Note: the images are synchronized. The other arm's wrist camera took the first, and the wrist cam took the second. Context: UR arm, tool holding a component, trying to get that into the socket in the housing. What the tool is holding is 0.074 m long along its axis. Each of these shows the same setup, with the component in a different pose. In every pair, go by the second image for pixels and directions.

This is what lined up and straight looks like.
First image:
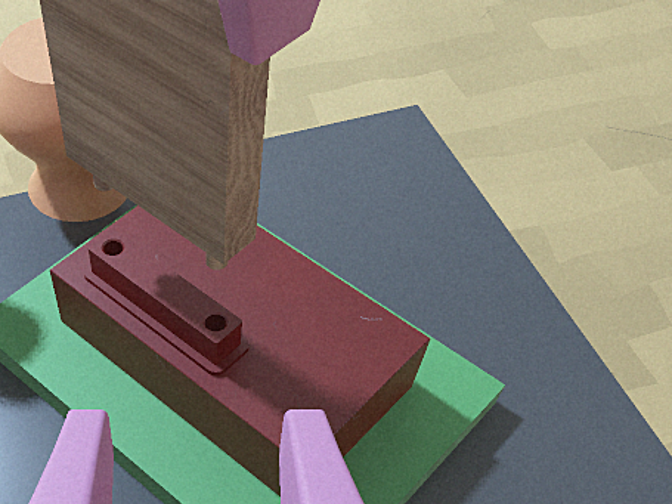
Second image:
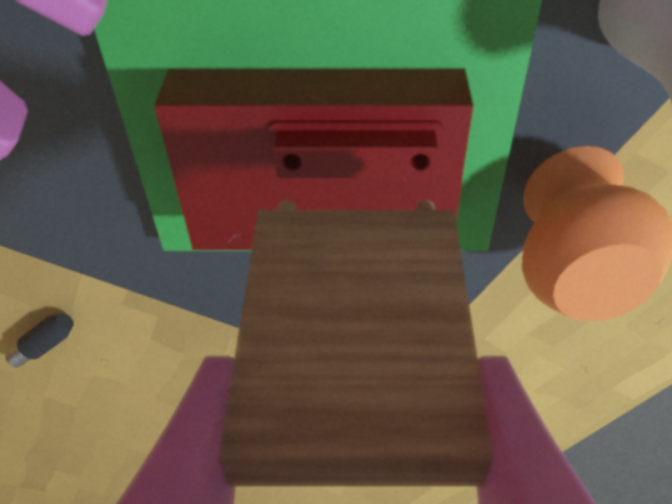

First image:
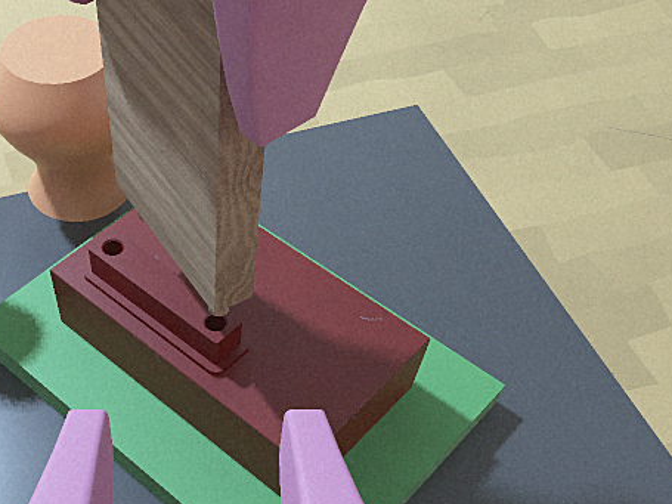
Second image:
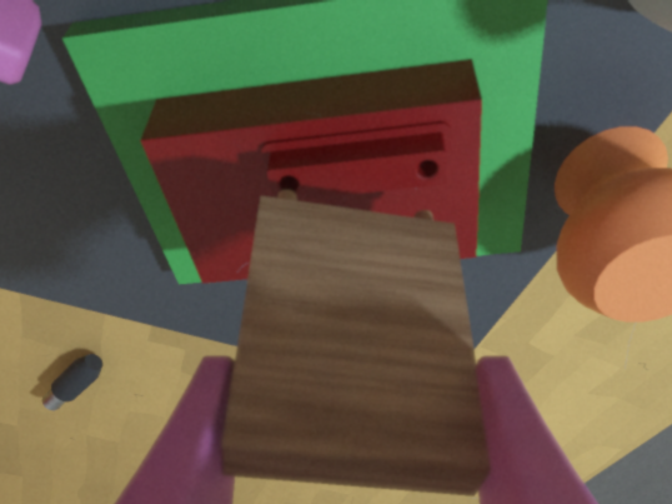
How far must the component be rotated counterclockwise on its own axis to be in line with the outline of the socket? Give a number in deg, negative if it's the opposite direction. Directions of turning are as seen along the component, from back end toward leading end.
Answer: 17

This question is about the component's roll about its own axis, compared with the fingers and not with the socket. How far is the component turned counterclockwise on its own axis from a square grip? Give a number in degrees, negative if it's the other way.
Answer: -10

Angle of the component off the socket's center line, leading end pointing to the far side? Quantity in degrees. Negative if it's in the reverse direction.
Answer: 0

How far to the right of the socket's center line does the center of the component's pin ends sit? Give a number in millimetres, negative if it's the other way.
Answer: -0.3

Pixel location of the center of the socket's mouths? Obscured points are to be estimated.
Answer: (357, 177)

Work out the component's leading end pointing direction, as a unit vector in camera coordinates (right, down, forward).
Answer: [0.00, -0.79, 0.61]

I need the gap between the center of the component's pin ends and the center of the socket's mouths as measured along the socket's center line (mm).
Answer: 3.7

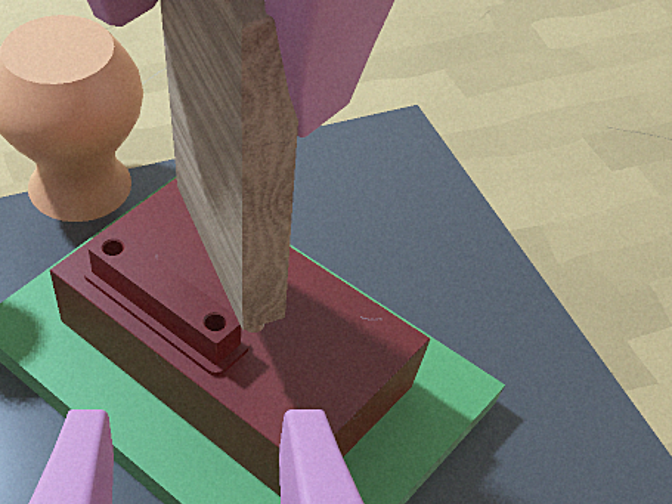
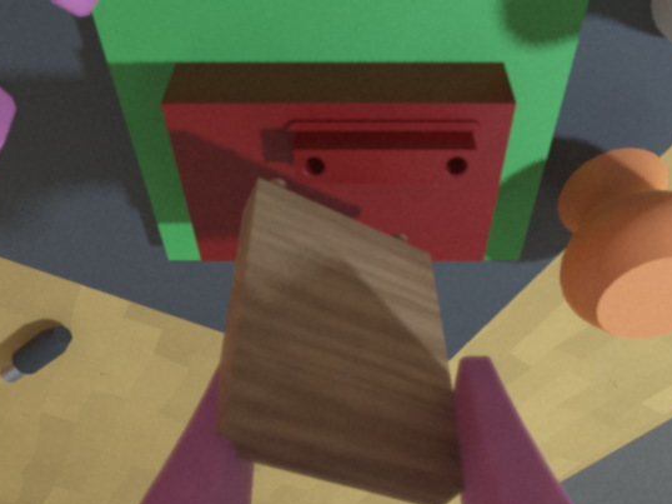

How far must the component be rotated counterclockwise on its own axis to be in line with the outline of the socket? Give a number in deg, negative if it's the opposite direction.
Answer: 29

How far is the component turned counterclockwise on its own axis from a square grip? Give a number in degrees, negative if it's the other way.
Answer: -29

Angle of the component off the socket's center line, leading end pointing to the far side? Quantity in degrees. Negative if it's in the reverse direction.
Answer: 2

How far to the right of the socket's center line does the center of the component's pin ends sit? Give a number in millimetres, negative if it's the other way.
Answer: -10.9

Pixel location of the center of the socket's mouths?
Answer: (385, 167)

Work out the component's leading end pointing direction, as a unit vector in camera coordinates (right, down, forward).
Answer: [-0.03, -0.76, 0.65]

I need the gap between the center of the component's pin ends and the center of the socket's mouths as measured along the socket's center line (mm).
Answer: 3.3

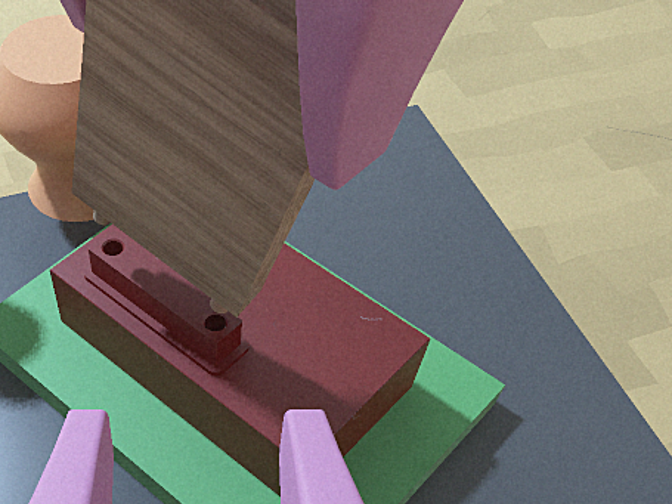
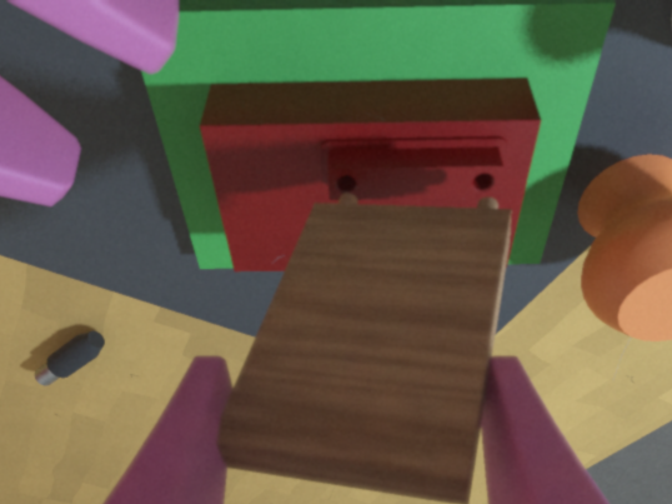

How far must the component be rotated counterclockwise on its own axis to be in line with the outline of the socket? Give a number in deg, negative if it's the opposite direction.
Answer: -8

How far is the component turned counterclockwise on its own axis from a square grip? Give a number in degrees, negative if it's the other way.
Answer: 9

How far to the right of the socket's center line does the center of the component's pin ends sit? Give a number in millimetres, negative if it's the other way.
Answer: 0.0

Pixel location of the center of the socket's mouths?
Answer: (414, 183)

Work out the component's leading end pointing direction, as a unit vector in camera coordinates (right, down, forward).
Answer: [0.24, -0.80, 0.56]

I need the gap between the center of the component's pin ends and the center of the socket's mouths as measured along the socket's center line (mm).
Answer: 7.1

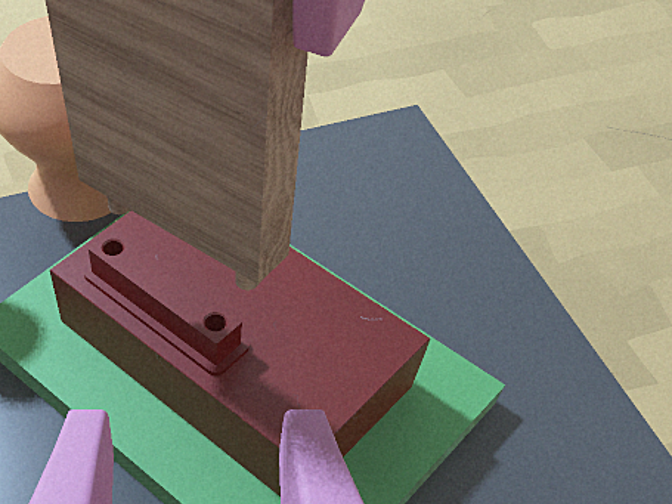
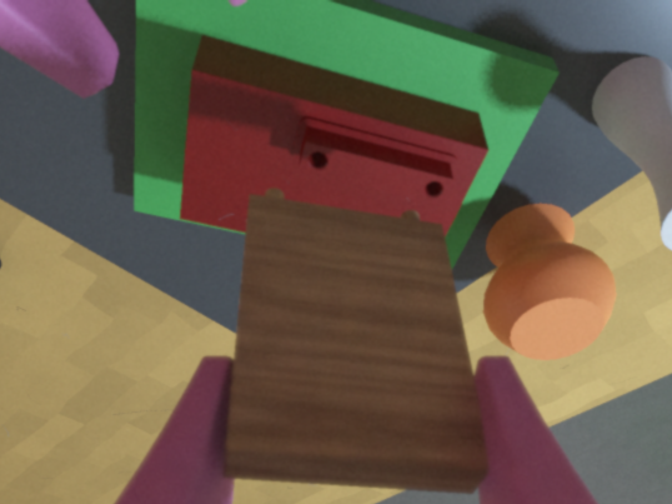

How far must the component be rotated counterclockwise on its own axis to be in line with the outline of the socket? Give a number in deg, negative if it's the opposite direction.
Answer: -4

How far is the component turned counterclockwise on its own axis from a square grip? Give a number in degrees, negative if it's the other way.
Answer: -13

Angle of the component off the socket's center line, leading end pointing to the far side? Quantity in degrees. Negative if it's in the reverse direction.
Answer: 0

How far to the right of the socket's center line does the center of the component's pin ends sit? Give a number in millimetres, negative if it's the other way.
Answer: -9.0

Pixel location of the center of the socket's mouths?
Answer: (377, 175)

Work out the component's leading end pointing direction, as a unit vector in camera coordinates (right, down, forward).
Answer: [-0.05, -0.79, 0.61]

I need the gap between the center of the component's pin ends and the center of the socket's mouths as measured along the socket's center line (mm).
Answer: 23.2

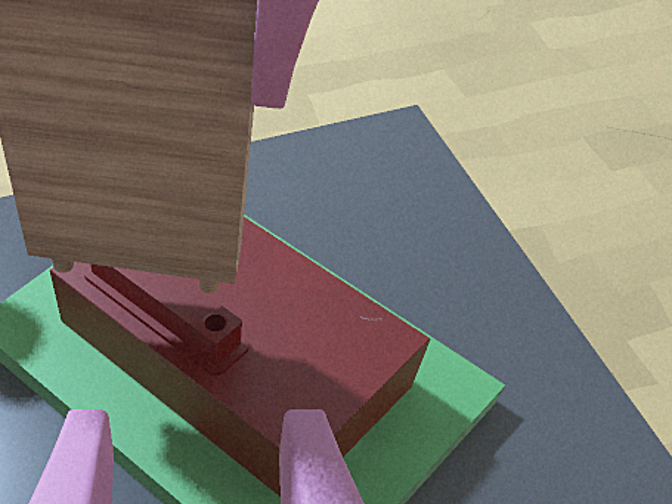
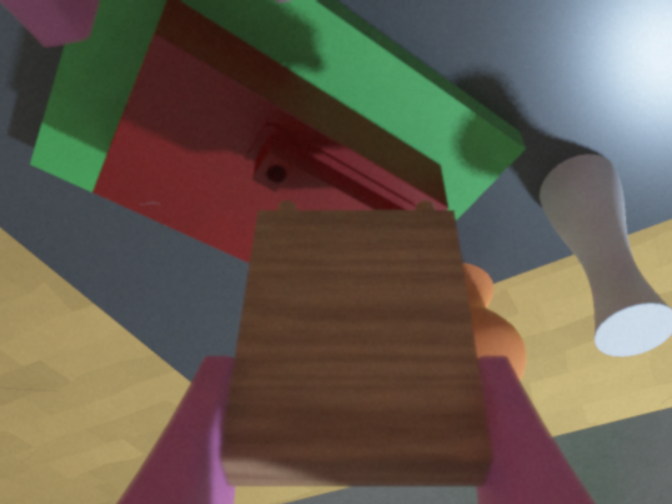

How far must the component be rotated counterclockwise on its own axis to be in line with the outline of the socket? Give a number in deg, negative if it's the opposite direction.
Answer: -34

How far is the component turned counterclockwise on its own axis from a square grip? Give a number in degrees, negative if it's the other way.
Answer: 0

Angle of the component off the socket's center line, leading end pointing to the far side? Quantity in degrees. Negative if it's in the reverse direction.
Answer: 1

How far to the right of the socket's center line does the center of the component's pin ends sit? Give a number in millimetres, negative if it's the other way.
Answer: 5.1

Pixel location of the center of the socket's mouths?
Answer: (335, 206)

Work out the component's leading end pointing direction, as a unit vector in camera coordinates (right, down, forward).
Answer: [0.00, -0.79, 0.62]

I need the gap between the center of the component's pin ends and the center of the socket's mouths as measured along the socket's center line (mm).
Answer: 5.4
